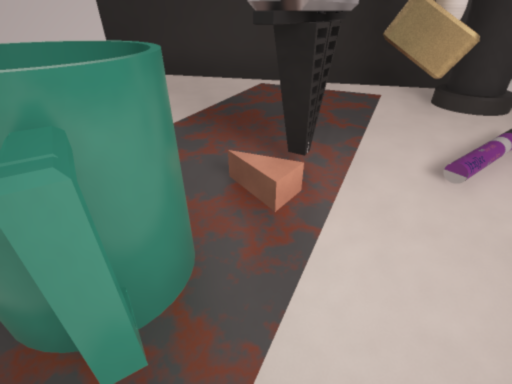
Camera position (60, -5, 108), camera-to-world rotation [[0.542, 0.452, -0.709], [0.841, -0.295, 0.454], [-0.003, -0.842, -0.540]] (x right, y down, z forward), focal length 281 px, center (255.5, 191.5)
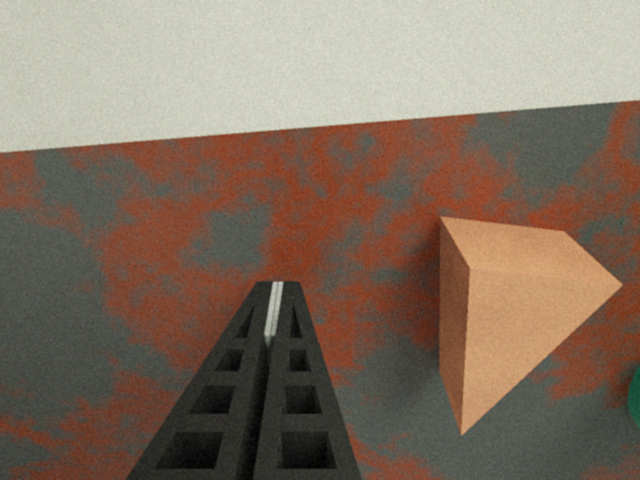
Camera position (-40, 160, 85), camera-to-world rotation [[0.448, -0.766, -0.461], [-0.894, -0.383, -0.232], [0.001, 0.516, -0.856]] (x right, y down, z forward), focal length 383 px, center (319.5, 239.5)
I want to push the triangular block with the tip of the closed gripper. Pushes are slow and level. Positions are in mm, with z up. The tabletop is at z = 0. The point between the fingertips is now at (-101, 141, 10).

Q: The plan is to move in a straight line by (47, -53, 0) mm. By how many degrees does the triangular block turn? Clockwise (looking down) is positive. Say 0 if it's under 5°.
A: 64
